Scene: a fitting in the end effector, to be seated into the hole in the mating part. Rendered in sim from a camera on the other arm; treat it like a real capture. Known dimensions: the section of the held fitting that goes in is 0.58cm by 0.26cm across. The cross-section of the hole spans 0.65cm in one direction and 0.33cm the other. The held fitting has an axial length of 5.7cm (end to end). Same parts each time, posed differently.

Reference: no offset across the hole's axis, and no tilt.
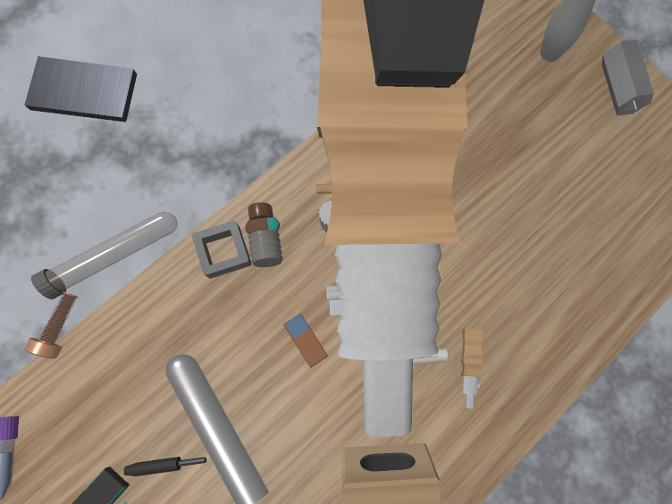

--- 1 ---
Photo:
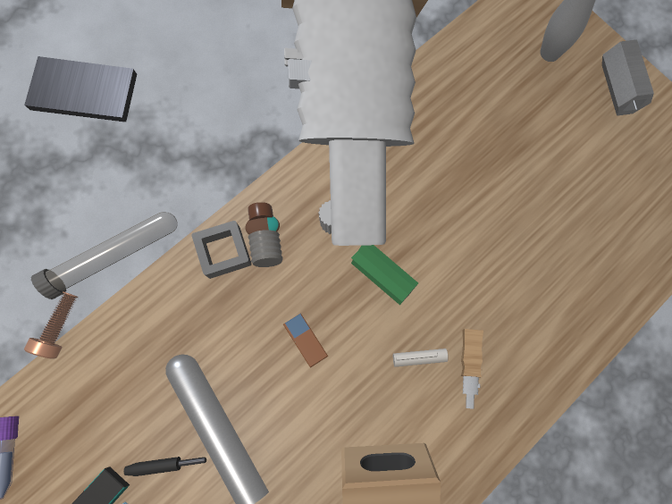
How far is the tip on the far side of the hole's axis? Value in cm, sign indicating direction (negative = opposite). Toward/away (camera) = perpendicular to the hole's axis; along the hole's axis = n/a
-0.06
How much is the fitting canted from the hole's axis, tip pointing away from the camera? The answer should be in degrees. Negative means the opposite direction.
-1
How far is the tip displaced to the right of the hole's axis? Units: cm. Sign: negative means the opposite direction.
-0.32
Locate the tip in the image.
[359, 244]

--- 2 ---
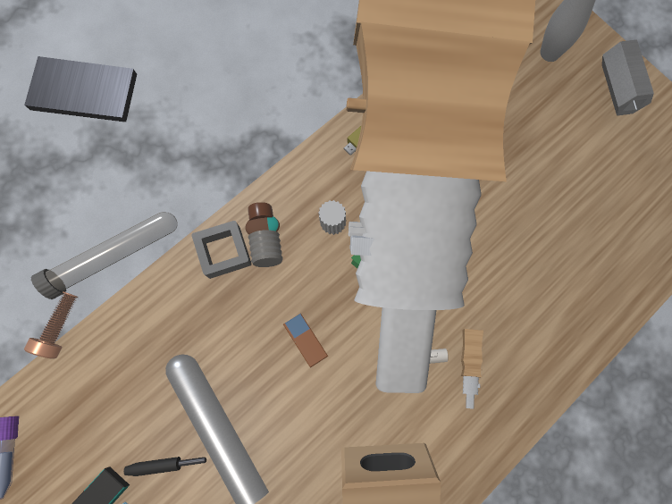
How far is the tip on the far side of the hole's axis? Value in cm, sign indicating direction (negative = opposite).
-0.18
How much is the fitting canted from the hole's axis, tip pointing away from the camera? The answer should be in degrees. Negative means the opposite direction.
5
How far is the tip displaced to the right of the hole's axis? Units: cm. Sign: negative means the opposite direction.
0.15
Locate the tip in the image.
[400, 387]

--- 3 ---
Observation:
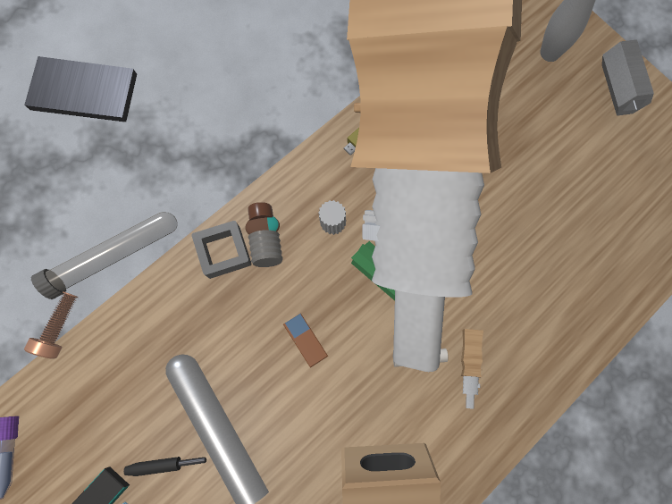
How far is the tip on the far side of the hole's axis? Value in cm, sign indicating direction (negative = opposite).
0.28
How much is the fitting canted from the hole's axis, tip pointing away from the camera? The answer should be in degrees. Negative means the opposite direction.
9
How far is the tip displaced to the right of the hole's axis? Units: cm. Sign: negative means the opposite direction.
0.33
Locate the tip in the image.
[415, 363]

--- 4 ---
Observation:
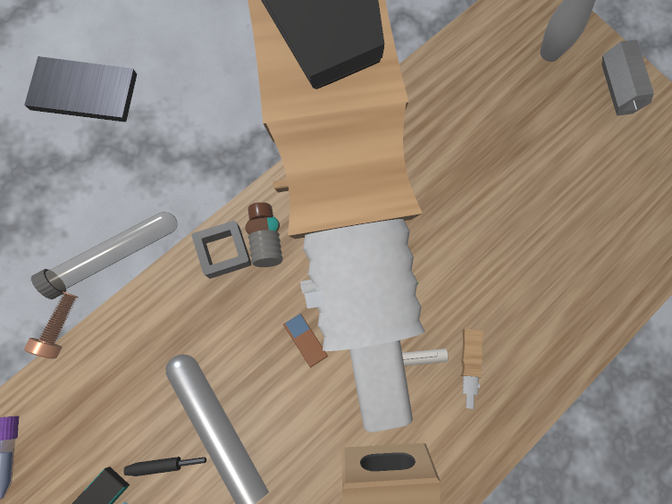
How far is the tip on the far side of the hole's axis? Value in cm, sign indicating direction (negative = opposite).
-0.18
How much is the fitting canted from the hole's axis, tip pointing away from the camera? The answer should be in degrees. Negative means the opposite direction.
-6
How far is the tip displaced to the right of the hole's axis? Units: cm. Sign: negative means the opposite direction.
0.01
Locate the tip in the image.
[388, 424]
